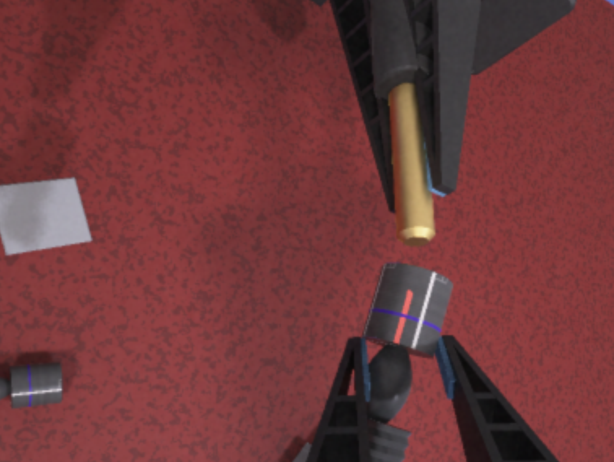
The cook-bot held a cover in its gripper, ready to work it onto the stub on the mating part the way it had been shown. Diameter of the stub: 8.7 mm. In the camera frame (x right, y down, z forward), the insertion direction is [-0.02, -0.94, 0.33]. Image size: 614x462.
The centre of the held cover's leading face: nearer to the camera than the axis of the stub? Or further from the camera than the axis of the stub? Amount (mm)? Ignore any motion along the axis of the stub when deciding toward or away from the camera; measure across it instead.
Further, 7 mm
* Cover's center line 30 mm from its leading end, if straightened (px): x=426, y=405
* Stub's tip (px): x=416, y=241
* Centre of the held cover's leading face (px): x=417, y=275
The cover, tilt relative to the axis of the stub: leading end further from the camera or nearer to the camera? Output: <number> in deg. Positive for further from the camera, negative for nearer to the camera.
-6
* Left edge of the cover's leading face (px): x=382, y=266
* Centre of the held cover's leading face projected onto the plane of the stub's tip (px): x=416, y=253
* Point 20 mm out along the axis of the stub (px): x=422, y=327
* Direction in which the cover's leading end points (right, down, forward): [0.29, -0.94, 0.17]
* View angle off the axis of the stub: 66°
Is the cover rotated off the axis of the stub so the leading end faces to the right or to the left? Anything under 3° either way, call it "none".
Right
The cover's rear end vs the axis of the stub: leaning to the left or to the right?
Left
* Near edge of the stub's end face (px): x=415, y=236
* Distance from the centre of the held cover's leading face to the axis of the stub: 7 mm
